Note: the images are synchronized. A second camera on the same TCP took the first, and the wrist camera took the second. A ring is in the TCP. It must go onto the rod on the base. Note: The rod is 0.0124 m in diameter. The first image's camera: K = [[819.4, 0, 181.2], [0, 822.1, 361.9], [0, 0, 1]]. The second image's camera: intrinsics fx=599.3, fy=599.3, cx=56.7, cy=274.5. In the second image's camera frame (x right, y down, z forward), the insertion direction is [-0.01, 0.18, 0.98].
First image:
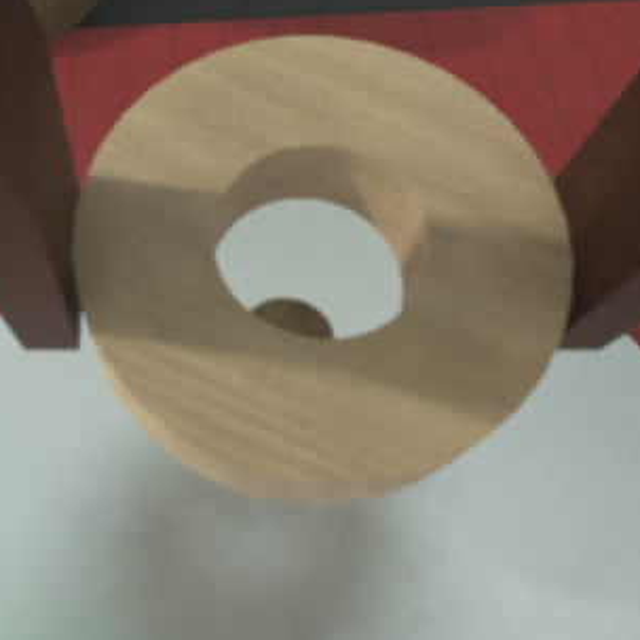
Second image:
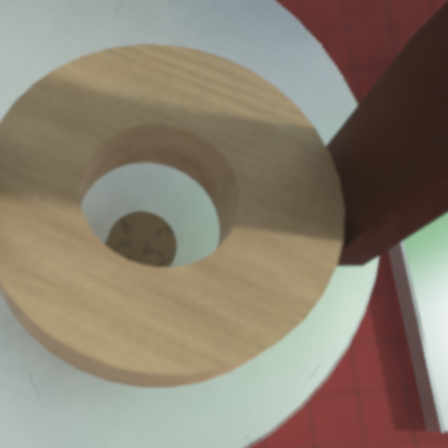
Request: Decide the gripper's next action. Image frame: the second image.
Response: Swing the ring's upper end 9° down in the image, pivoting on its lower end. Then guide it straight on.
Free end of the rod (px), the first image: (286, 338)
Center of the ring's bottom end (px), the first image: (305, 283)
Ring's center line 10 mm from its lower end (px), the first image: (319, 242)
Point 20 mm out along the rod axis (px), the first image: (305, 243)
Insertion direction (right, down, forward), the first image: [0.01, 0.48, 0.88]
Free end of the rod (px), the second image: (142, 244)
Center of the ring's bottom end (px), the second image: (148, 225)
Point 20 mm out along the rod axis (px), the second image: (162, 213)
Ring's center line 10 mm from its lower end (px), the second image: (158, 196)
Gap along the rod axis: 13 mm
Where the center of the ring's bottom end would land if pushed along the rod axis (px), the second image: (136, 243)
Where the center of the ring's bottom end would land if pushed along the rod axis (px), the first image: (293, 339)
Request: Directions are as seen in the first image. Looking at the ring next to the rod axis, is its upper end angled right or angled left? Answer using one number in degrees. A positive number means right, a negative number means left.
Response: +3
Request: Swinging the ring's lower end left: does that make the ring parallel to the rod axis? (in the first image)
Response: No
